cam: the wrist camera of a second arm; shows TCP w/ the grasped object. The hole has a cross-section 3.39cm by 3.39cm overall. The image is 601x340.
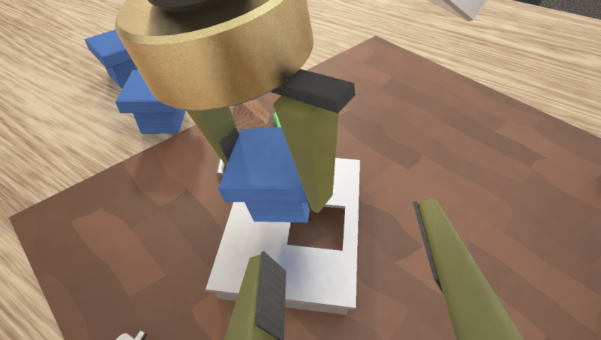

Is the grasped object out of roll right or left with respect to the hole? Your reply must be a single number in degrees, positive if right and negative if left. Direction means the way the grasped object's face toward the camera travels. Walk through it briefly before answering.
Across its leading end, its midline runs from (262, 200) to (309, 201)
Matched to the hole, that would run from (262, 201) to (309, 200)
So it's rolled about 2° left
Answer: -2

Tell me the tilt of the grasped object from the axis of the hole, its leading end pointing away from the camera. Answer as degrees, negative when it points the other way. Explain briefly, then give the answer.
Leading end at (285, 201)
30 mm back along its center line: (273, 167)
If it were straight, that would be at (283, 165)
The difference has a component of 0.5 px toward the camera
At about 1.34 px/mm, that's 0.5 / 1.34 = 0.4 mm
Its back end leans asin(0.4 / 30) = 1° that way, so its leading end points away from the camera
Answer: 1

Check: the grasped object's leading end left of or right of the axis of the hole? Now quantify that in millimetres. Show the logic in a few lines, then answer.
Leading end at (285, 201), hole at (317, 224)
Gap along the axis ≈ 20.1 mm
Pushed straight in, it lands at (286, 221)
Its miss has a component of 30.6 px left
Scale that way ≈ 1.58 px/mm
Offset = 30.6 / 1.58 = 19.4 mm
Answer: left, 19.4 mm

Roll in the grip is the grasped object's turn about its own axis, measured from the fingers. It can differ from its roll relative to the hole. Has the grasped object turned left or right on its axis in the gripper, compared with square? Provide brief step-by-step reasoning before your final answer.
Across its leading end, its midline runs from (262, 200) to (309, 201)
Square in the fingers, that would run from (267, 191) to (304, 210)
So it's rolled about 29° right
Answer: right

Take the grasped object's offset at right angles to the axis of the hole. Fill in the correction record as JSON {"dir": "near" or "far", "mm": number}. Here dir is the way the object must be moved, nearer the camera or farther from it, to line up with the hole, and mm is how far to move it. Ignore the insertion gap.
{"dir": "near", "mm": 2.7}

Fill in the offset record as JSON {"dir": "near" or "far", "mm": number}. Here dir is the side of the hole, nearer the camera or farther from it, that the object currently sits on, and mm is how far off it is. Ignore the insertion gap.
{"dir": "far", "mm": 2.7}

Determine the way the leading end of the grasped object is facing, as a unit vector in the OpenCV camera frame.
[0.19, 0.67, 0.72]

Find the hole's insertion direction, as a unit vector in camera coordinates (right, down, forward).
[0.00, 0.69, 0.72]

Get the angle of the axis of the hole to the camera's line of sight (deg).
35°

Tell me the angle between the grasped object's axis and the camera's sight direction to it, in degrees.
40°

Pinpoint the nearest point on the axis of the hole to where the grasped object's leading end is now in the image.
(318, 204)
